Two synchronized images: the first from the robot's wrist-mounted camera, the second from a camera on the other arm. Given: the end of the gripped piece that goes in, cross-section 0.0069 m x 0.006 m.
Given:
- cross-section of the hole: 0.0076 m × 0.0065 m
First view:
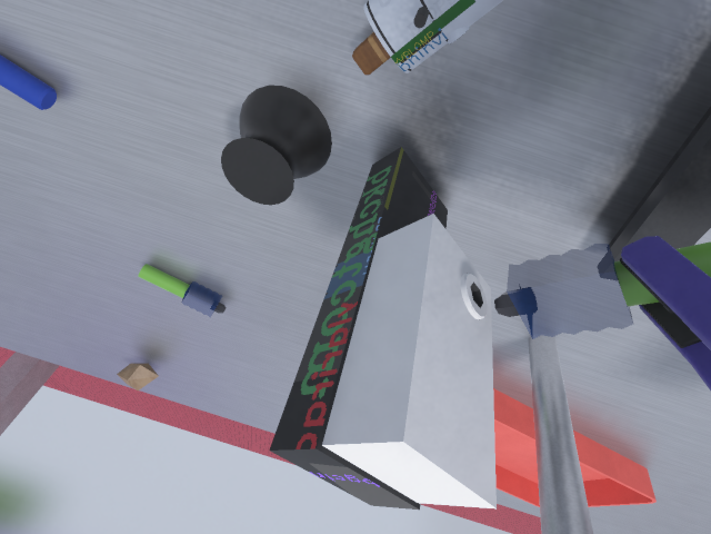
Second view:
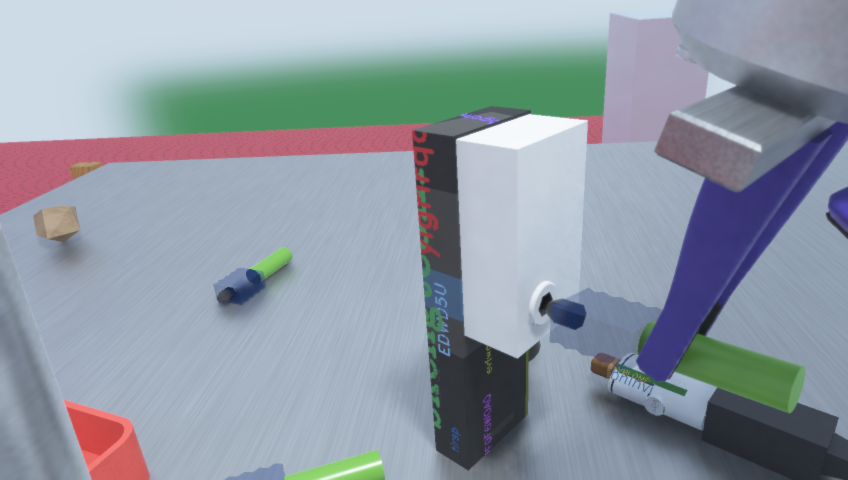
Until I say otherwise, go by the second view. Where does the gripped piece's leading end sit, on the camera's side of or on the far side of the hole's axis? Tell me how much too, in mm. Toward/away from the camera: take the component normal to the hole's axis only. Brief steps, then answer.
The second view: tip at [550, 307], hole at [545, 304]
The first view: tip at [497, 305], hole at [476, 295]
Let g be the gap along the axis, d the offset away from the second view's camera, and s the offset downward in the second view
s ≈ 0.5 mm
In the second view it looks 1.4 mm out along the axis: 0.89 g + 0.45 d = 1.4
In the first view it looks 4.2 mm across the axis (down is positive): -0.98 d - 0.21 s = 4.2
Solving: g = 3.8 mm, d = -4.4 mm
So: 4.4 mm to the camera's side
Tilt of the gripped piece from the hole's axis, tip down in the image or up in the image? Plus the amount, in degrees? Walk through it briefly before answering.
Tip at [550, 307]
50 mm back along its center line: [750, 374]
If it were straight, that would be at [753, 379]
The difference has a component of 4.2 px up in the image
At about 4.71 px/mm, that's 4.2 / 4.71 = 0.9 mm
Its rear end leans asin(0.9 / 50) = 1° that way, so its tip points down in the image
So: 1 deg down
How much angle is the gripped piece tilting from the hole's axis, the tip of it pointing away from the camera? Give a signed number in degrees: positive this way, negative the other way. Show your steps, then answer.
Tip at [550, 307]
50 mm back along its center line: [750, 374]
If it were straight, that would be at [753, 379]
The difference has a component of 3.0 px towards the camera
At about 0.79 px/mm, that's 3.0 / 0.79 = 3.8 mm
Its rear end leans asin(3.8 / 50) = 4° that way, so its tip points away from the camera
So: +4
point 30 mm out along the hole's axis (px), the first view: [602, 259]
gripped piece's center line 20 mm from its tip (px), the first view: [582, 291]
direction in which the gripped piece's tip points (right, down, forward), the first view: [-0.76, 0.24, 0.60]
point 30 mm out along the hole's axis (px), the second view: [650, 341]
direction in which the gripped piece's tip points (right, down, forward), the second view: [-0.69, -0.20, 0.70]
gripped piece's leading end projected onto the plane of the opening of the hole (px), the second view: [538, 303]
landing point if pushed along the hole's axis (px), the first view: [483, 309]
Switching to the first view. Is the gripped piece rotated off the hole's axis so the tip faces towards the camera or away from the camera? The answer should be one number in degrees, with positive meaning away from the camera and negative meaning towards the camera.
0
